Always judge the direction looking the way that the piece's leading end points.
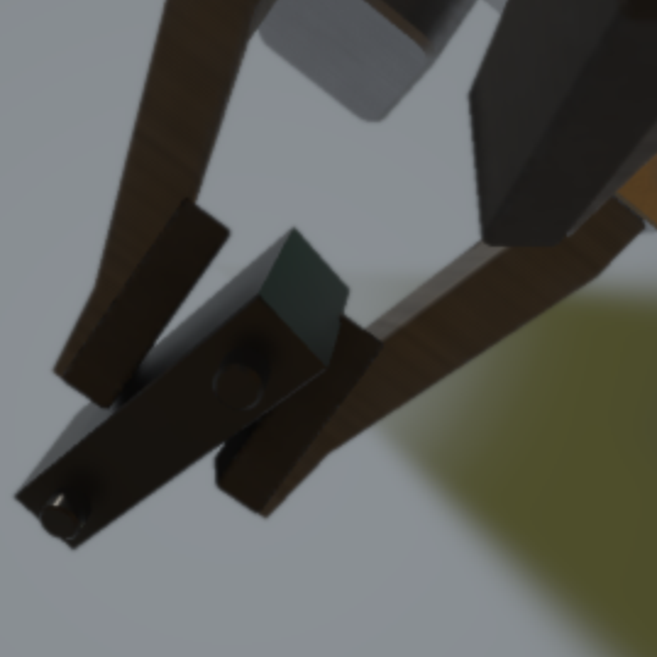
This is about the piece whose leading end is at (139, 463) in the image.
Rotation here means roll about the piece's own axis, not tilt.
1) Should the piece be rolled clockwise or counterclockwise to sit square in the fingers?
Clockwise
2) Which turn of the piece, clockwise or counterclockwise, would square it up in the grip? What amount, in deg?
11.9° clockwise
